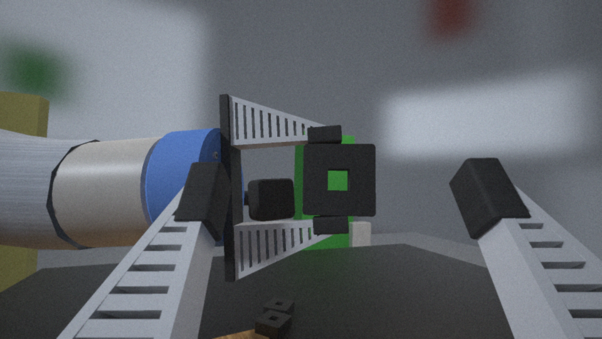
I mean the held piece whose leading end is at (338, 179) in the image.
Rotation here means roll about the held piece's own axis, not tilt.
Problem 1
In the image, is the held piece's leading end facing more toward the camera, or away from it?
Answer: toward
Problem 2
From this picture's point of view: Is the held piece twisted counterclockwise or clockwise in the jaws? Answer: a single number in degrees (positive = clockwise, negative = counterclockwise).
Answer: 4
